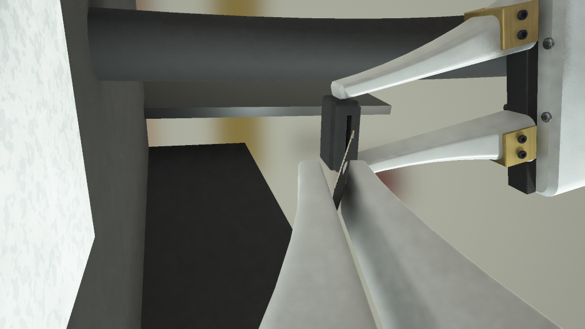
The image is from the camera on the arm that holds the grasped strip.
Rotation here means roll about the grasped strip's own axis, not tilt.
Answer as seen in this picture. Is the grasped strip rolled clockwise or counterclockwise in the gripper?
clockwise
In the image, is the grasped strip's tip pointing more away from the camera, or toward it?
away
